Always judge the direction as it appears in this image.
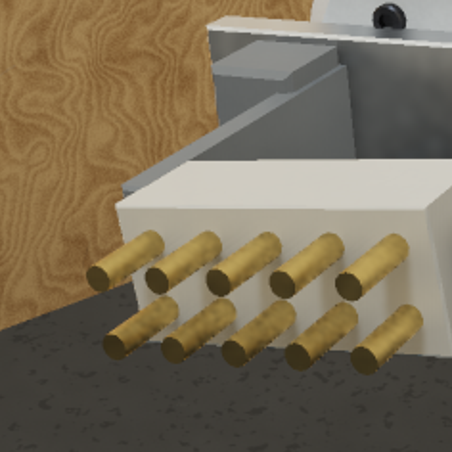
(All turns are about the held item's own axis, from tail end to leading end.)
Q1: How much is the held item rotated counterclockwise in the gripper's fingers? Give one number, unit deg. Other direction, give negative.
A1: 6
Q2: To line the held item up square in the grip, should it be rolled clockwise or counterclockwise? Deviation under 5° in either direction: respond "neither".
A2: clockwise
